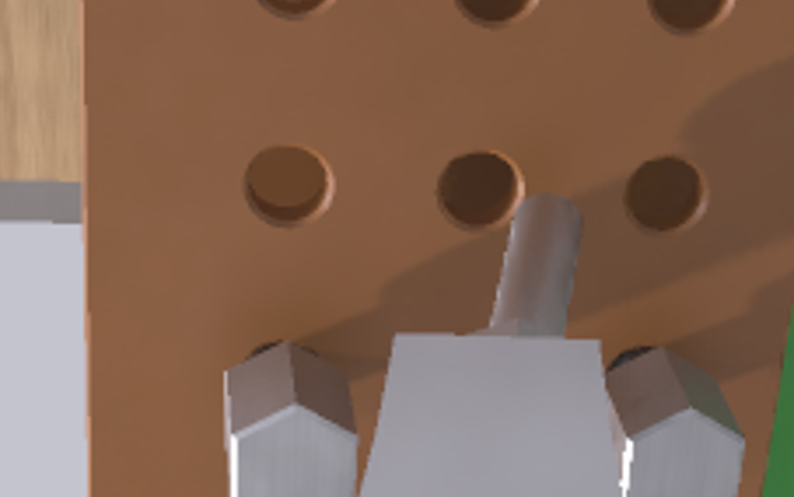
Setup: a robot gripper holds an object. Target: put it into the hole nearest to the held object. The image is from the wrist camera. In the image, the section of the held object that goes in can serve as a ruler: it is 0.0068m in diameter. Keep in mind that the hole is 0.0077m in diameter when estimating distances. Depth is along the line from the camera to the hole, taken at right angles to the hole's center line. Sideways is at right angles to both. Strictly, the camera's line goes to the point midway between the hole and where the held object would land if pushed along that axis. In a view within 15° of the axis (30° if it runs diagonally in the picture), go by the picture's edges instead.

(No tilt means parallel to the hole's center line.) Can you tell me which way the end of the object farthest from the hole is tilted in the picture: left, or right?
Left
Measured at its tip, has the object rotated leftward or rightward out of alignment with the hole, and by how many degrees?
Rightward, 20.2°
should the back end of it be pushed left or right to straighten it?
right
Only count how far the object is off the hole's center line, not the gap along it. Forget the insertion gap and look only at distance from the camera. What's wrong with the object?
Too far from the camera.
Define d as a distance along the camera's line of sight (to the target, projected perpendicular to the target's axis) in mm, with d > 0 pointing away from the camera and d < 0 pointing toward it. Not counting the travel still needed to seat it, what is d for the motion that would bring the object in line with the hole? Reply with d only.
-2.7
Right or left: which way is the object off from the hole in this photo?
It's off to the right.
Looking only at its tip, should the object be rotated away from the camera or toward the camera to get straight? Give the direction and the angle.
Away from the camera, 9.1°
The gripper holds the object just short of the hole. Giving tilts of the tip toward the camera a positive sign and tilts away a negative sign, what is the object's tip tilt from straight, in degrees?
+9.1°
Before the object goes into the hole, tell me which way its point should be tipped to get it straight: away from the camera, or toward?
Away
